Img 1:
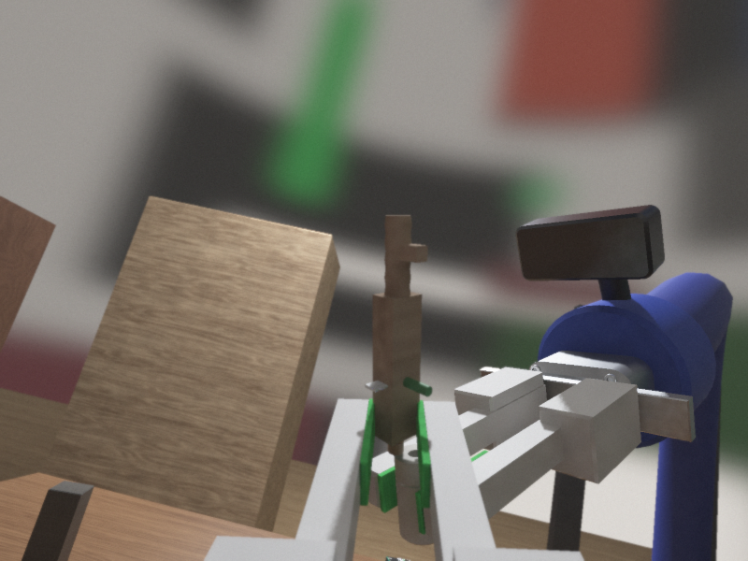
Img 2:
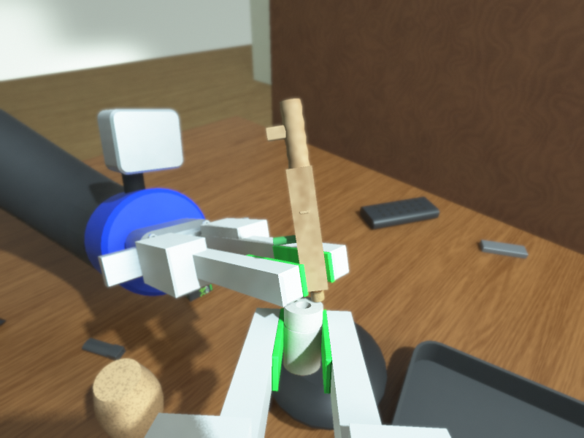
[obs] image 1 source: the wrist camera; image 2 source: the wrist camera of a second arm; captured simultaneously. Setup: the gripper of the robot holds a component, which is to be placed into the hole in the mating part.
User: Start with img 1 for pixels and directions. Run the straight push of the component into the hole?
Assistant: Not yet. Tilt the component's back end 5° left and 9° farther from the camera, pivoting on its tip. Move the component 6.4 mm right and 1.2 mm closer to the camera. Then slide it straight in.
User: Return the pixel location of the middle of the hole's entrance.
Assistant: x=416, y=453
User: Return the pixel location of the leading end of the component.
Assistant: x=395, y=451
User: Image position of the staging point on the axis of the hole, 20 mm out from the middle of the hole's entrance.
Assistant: x=412, y=387
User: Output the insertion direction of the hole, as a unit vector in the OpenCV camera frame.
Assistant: [0.08, 1.00, 0.02]
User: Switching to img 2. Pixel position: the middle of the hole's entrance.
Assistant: x=303, y=305
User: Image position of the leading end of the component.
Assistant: x=318, y=299
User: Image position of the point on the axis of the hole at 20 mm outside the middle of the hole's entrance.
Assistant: x=305, y=251
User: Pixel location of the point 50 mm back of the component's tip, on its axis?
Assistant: x=298, y=163
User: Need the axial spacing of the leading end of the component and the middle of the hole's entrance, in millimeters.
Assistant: 0.6 mm
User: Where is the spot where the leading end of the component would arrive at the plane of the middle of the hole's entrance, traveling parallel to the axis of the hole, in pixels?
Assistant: x=317, y=300
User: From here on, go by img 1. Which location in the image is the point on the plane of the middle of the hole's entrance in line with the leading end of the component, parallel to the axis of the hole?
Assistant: x=395, y=452
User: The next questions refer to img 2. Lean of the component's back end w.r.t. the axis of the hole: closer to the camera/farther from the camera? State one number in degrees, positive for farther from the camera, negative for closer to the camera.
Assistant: 2
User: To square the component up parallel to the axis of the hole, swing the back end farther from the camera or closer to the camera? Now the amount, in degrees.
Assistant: Closer, 2°
